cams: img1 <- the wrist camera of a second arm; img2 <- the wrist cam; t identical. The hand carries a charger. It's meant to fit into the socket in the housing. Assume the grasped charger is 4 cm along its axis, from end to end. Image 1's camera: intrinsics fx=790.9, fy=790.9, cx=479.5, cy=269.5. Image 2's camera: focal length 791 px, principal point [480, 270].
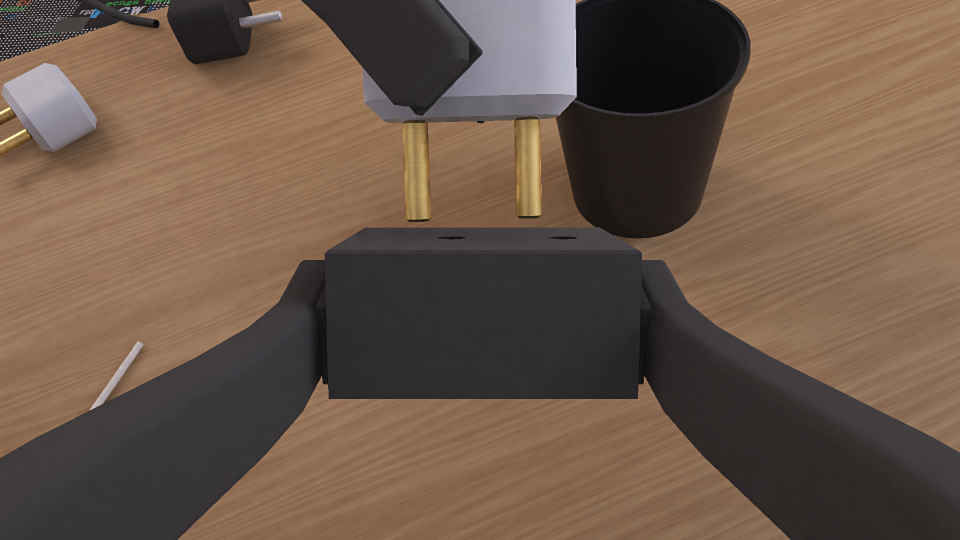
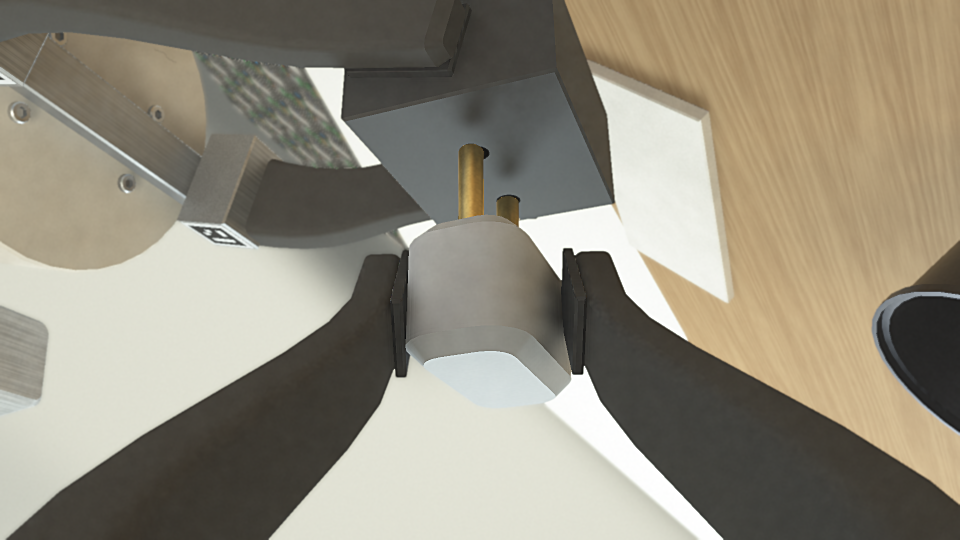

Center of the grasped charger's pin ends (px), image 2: [490, 176]
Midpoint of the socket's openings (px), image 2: [493, 178]
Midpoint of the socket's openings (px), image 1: [507, 237]
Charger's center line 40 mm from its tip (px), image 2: [493, 380]

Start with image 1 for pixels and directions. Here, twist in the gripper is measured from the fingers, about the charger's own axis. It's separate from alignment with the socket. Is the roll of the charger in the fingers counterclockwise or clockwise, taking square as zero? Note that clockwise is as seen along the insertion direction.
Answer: Counterclockwise

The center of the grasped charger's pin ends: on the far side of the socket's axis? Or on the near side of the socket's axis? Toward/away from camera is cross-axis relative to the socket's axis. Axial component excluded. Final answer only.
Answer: Far side

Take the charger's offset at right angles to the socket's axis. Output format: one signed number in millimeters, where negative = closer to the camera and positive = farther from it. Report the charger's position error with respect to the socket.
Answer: 1.3

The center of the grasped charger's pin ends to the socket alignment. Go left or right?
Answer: Right

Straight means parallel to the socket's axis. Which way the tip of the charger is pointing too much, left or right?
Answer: It points too much to the right.

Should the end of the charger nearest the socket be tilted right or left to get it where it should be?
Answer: left
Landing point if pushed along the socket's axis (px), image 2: [490, 162]
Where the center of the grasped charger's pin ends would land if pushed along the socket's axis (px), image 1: [473, 237]
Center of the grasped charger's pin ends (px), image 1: [473, 219]
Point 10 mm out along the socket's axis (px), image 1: [507, 178]
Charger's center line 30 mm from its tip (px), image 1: [468, 40]
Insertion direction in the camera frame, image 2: [-0.01, -0.91, 0.41]
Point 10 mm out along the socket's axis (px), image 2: [493, 223]

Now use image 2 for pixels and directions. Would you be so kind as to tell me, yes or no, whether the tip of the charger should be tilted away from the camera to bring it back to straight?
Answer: No

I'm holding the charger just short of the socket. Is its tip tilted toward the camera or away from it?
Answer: Away from the camera.

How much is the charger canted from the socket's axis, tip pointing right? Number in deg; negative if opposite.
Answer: 0
